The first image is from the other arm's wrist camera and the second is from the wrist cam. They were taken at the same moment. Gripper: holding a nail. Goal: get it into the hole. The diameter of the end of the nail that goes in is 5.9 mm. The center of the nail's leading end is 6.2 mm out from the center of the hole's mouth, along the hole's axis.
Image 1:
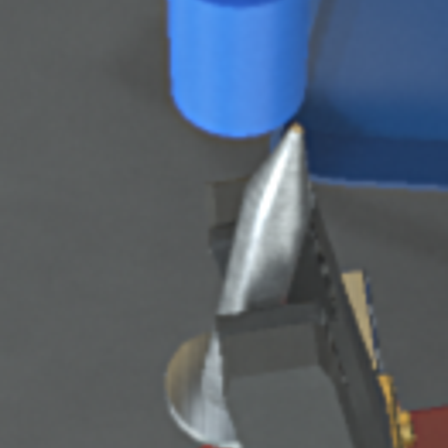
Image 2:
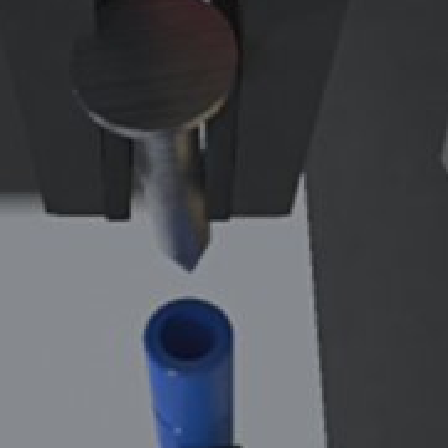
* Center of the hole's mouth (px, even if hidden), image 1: (238, 87)
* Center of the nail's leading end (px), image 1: (296, 129)
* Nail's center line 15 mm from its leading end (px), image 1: (267, 241)
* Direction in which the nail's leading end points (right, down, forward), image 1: [0.12, -0.69, -0.71]
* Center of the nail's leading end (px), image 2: (189, 269)
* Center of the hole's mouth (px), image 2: (188, 335)
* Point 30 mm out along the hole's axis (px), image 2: (176, 171)
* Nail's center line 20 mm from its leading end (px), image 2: (174, 181)
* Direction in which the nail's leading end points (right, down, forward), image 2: [0.12, 0.36, 0.93]
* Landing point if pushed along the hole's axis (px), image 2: (191, 298)
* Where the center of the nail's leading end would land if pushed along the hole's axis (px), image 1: (299, 79)
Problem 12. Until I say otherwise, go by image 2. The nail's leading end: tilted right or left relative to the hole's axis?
Right
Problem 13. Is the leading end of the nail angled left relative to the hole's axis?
No
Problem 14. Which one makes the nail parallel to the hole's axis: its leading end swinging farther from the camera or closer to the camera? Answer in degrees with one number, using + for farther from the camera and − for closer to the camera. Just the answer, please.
-8
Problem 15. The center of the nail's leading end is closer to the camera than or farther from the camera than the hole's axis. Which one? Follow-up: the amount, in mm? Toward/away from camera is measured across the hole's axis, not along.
4.7 mm farther
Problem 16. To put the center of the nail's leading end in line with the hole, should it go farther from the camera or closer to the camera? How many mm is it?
4.7 mm closer
